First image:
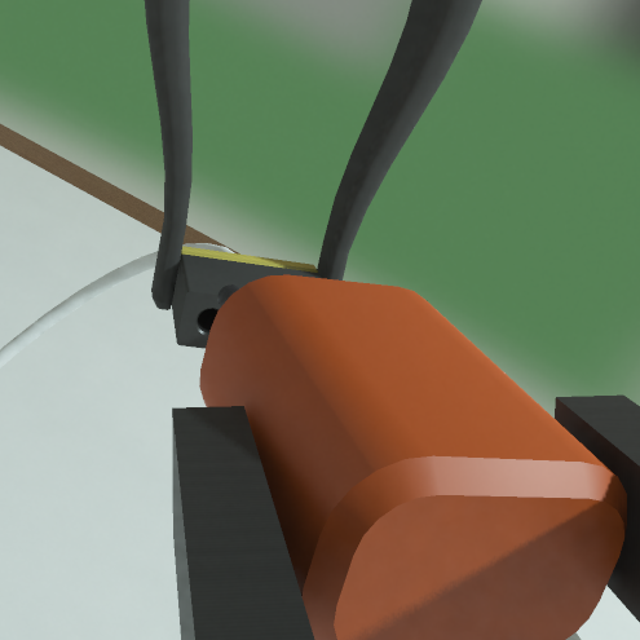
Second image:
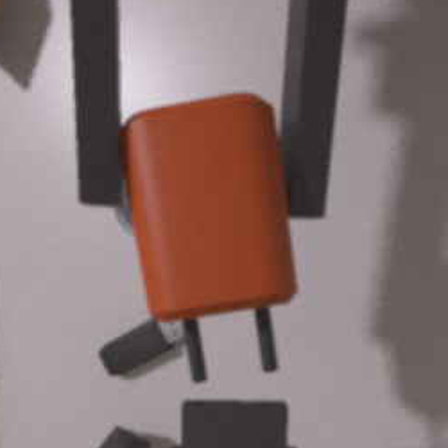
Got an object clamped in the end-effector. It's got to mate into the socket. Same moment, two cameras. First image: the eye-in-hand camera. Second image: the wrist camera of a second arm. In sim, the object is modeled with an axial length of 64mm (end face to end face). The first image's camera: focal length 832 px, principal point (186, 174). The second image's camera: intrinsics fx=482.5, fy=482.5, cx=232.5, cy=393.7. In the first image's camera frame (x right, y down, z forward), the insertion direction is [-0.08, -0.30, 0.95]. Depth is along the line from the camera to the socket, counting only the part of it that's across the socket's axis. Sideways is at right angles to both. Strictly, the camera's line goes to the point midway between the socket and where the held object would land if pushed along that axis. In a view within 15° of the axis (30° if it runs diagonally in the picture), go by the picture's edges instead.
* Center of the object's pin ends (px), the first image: (279, 299)
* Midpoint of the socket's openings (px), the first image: (259, 328)
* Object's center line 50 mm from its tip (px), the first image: (418, 489)
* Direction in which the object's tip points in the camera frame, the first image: [-0.23, -0.32, 0.92]
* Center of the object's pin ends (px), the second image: (235, 376)
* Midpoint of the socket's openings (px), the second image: (234, 403)
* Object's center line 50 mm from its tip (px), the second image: (204, 180)
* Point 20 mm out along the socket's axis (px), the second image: (235, 334)
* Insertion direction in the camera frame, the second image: [-0.01, 0.99, 0.17]
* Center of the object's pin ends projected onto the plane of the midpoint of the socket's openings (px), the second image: (235, 410)
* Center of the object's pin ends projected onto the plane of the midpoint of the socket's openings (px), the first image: (270, 277)

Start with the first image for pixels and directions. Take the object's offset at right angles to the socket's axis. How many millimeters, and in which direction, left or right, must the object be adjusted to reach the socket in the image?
5.2 mm, left

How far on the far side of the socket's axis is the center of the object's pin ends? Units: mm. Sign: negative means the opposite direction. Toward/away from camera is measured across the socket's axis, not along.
-9.2

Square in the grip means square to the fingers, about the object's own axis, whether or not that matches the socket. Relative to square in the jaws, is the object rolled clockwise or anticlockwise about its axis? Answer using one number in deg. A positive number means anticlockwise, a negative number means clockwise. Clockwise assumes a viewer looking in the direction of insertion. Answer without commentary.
-12

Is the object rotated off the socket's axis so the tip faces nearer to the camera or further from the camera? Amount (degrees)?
Nearer, 5°

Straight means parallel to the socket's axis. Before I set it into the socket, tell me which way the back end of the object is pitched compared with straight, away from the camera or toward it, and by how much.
Away from the camera by 5°

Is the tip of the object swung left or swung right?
It's swung left.

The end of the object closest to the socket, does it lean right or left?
It leans left.

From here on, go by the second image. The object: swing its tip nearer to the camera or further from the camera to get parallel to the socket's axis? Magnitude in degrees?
0°
